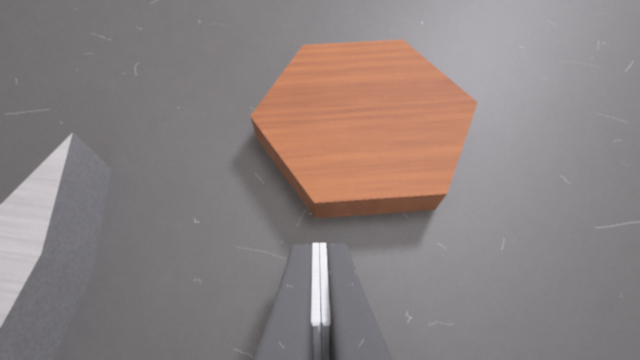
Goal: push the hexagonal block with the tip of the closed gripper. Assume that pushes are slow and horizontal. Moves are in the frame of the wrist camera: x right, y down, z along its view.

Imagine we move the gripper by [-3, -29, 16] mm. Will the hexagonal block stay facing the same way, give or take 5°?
No

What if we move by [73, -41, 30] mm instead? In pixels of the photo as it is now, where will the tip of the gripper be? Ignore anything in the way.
[503, 141]
